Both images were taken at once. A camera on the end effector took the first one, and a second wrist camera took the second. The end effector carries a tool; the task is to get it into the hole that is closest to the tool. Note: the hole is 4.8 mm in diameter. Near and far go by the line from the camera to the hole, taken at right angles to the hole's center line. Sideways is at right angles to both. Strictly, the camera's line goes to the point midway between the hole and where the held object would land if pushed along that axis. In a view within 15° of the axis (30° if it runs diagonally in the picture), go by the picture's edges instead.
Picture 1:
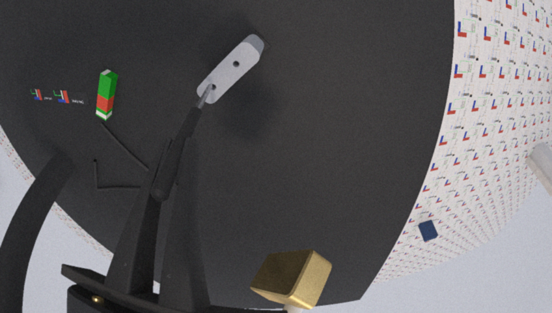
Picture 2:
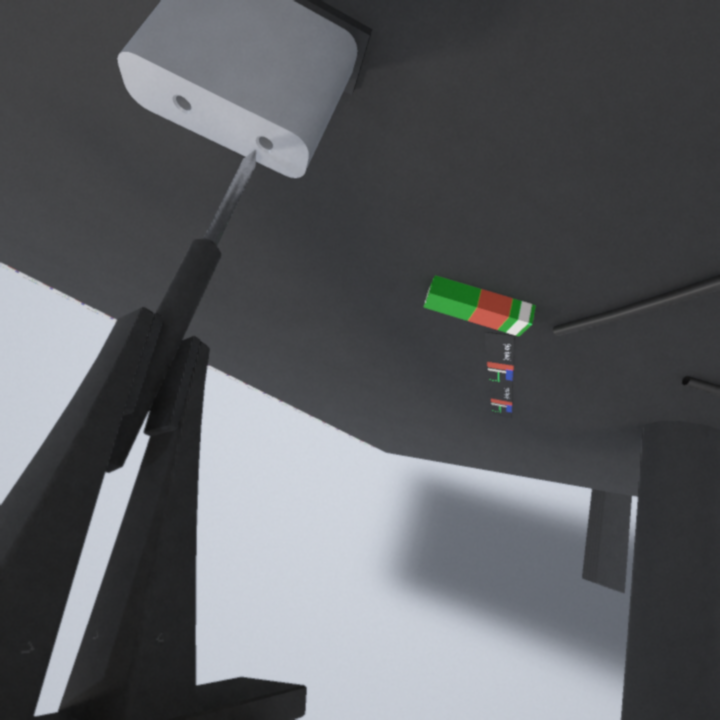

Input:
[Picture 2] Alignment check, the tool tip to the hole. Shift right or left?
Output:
Right
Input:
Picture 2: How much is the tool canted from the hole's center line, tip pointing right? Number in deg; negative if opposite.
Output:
-2
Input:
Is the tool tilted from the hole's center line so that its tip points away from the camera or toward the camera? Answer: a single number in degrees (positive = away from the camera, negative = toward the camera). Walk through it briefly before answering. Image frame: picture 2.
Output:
Tip at (255, 150)
50 mm back along its center line: (193, 276)
If it were straight, that would be at (185, 279)
The difference has a component of 6.0 px toward the camera
At about 1.28 px/mm, that's 6.0 / 1.28 = 4.7 mm
Its tail end leans asin(4.7 / 50) = 5° that way, so its tip points away from the camera
So: 5
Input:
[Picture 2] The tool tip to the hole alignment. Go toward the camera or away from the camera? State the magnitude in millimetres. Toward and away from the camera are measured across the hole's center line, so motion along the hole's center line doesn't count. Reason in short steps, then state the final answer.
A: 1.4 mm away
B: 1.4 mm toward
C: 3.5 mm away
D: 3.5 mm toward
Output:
Picture 2: tip at (255, 150), hole at (265, 144)
Picture 1: tip at (211, 83), hole at (212, 87)
Let g be the gap along the axis, d the offset away from picture 2's camera, and s the offset to the right in picture 2
s ≈ -1.7 mm
In picture 2 it looks 3.1 mm out along the axis: 0.77 g + 0.64 d = 3.1
In picture 1 it looks -2.6 mm across the axis (right is positive): -0.92 d - 0.39 s = -2.6
Solving: g = 1.1 mm, d = 3.5 mm
So: D
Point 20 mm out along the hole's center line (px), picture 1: (205, 97)
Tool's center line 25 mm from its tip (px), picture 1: (202, 99)
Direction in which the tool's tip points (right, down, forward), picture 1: [0.00, -0.71, 0.70]
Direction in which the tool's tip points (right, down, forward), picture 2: [0.23, -0.89, 0.40]
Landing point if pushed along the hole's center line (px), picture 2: (256, 147)
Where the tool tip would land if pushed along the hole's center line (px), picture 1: (212, 82)
